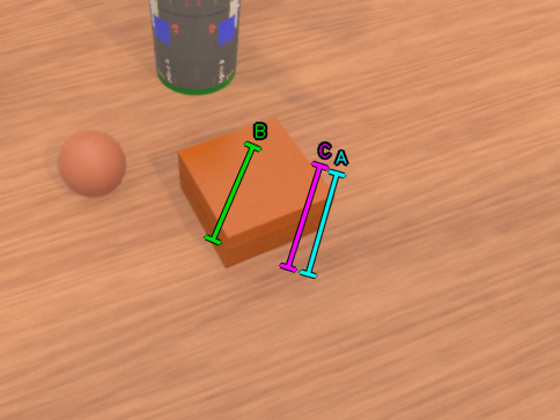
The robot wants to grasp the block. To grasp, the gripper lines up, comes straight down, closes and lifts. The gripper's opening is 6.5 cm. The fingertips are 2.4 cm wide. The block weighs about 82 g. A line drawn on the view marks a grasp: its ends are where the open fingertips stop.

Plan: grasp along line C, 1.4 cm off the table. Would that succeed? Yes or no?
No
